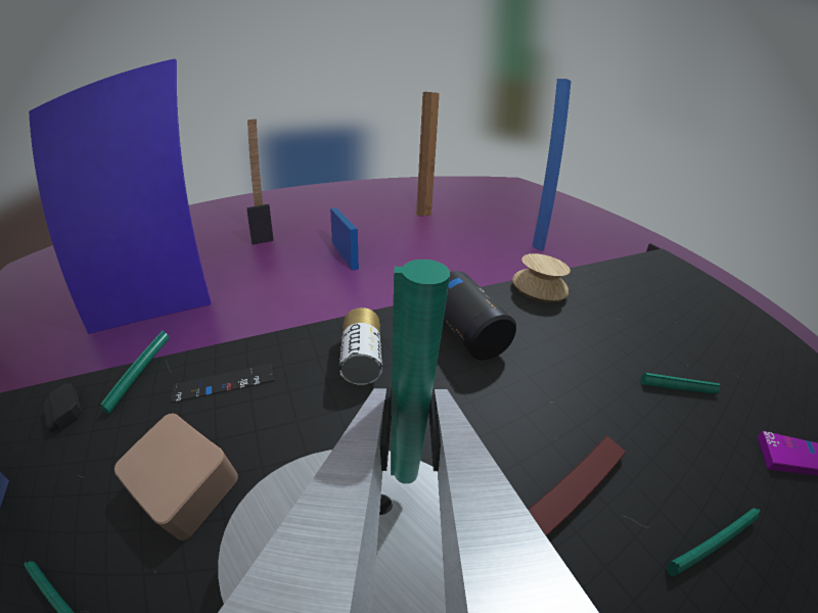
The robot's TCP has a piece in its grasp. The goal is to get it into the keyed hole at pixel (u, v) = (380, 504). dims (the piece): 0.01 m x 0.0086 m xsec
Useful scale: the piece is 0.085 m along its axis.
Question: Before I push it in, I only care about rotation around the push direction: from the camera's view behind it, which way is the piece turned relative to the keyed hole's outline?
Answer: Clockwise

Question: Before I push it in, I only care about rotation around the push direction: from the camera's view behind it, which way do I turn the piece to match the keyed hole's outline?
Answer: Counterclockwise

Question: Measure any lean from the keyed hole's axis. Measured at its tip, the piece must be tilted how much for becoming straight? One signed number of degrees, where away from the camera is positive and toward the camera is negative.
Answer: -5°

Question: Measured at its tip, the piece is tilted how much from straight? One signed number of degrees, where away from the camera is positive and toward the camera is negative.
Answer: +5°

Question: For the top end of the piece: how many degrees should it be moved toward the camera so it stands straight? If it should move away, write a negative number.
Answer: -5°

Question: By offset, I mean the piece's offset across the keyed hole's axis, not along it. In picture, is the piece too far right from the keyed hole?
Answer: Yes

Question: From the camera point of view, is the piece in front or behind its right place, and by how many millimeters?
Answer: Behind, 9 mm

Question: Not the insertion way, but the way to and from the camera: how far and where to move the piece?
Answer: 9 mm closer to the camera

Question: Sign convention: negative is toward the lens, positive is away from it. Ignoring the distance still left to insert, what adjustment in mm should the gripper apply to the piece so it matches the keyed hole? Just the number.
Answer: -9
